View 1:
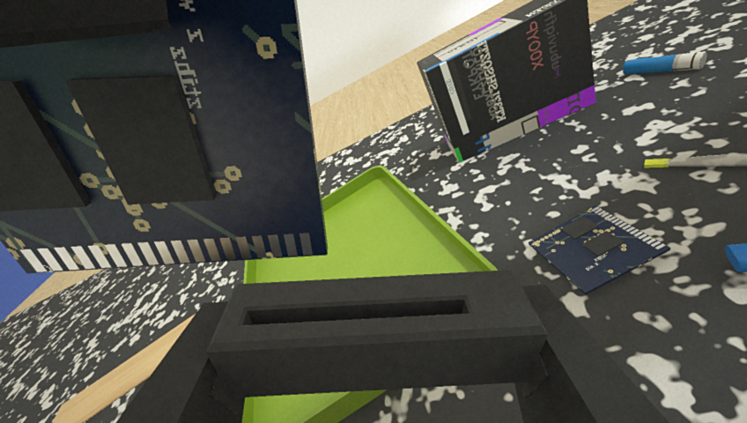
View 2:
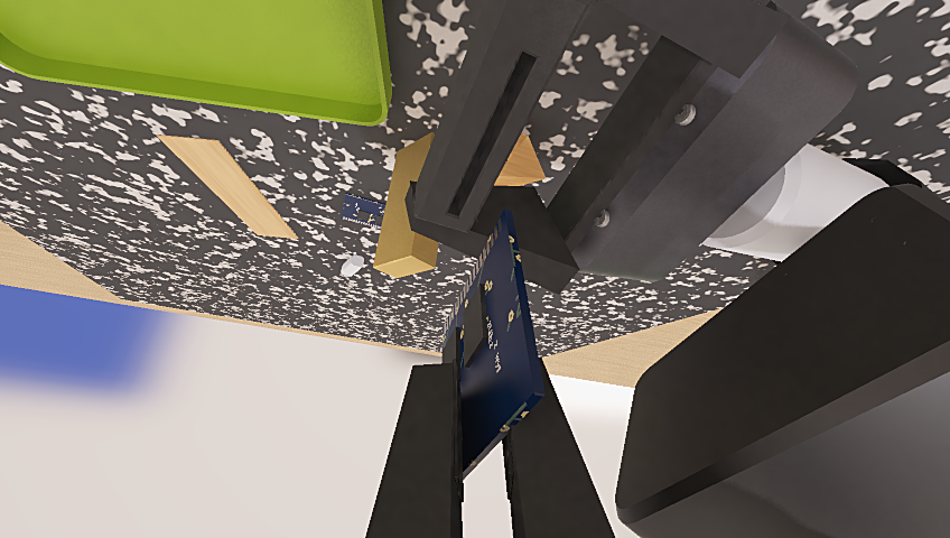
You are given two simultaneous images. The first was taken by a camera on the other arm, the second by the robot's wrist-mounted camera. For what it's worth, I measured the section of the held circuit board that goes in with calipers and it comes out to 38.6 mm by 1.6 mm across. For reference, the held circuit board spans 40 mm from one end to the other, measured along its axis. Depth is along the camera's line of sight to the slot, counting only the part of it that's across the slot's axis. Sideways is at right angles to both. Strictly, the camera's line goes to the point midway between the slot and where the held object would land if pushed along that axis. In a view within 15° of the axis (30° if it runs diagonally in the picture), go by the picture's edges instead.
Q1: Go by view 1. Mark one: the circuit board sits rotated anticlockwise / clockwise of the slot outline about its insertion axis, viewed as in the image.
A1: anticlockwise
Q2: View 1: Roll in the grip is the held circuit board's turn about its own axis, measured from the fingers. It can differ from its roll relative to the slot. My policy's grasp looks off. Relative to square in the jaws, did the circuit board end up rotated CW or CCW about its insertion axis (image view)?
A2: CW
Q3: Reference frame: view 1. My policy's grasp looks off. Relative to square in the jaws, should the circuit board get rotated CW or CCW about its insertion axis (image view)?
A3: CCW
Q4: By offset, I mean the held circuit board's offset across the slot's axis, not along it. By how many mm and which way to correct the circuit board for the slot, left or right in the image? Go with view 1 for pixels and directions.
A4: 22.1 mm right
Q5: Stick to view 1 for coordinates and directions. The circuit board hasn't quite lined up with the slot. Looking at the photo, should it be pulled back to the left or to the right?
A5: It should be pulled back to the right.
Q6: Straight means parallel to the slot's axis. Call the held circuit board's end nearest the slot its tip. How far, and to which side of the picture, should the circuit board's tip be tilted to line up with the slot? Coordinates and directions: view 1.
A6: 1.6° to the right
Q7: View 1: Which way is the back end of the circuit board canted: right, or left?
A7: It's canted right.
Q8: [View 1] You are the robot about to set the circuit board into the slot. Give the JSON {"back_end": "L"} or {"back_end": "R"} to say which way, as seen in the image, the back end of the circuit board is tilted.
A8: {"back_end": "R"}
